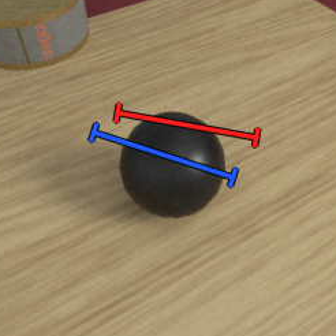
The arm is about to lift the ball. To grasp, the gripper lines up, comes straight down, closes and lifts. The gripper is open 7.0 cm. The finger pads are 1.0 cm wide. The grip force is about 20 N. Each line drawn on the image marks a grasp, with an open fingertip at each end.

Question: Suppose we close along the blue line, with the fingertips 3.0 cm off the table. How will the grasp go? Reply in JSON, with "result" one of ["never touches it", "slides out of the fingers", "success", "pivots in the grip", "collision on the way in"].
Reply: {"result": "success"}
